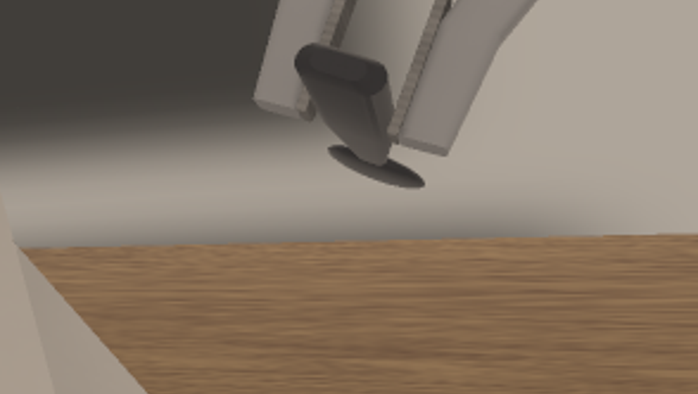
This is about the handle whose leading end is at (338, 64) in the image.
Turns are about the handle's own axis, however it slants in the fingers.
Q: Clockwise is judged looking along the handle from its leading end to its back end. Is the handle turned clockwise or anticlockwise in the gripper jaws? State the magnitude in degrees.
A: 5° clockwise
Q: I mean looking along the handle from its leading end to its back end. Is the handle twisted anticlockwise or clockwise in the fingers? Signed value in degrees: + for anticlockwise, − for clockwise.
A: -5
